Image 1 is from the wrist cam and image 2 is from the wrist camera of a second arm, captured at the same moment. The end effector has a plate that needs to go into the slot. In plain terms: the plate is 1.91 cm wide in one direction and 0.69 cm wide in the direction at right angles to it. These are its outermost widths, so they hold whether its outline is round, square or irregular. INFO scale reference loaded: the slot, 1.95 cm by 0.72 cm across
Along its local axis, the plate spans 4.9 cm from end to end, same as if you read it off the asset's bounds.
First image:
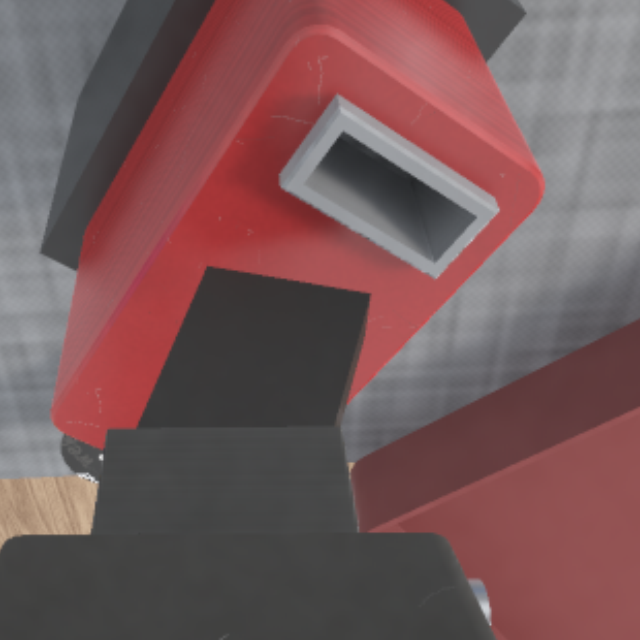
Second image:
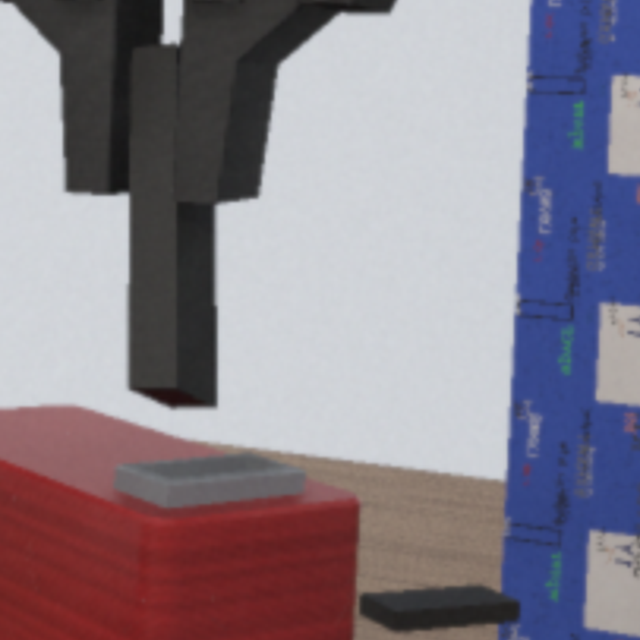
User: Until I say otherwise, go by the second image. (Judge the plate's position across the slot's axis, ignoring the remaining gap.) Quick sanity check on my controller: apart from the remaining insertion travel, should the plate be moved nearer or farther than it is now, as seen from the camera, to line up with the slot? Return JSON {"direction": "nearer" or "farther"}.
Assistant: {"direction": "nearer"}
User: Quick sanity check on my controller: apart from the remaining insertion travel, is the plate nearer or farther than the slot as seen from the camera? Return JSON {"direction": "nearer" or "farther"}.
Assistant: {"direction": "farther"}
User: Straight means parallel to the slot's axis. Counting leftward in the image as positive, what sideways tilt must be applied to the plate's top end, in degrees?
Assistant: -3°
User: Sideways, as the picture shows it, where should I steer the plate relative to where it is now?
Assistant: Further right
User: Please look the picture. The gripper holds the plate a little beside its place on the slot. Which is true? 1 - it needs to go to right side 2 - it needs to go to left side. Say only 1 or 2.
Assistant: 1
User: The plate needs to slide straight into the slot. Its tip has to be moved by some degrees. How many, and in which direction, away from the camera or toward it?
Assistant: 18 degrees, away from the camera.
